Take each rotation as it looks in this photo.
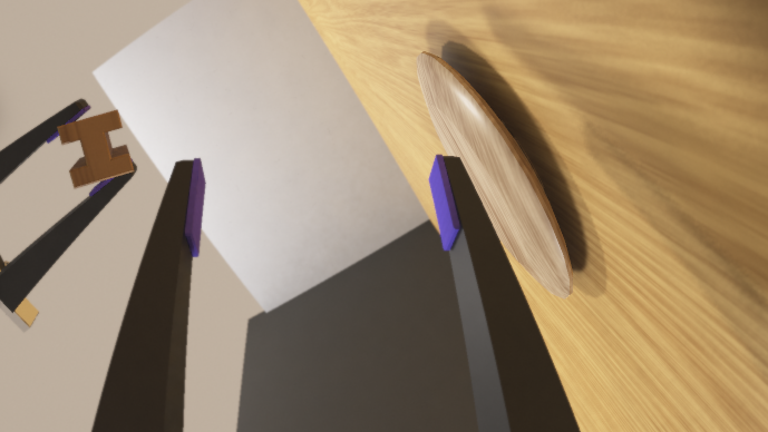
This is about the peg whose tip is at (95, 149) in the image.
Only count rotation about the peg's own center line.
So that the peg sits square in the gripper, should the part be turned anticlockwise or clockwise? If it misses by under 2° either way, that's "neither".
Anticlockwise

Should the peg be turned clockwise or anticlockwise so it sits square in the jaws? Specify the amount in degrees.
Anticlockwise, 24°
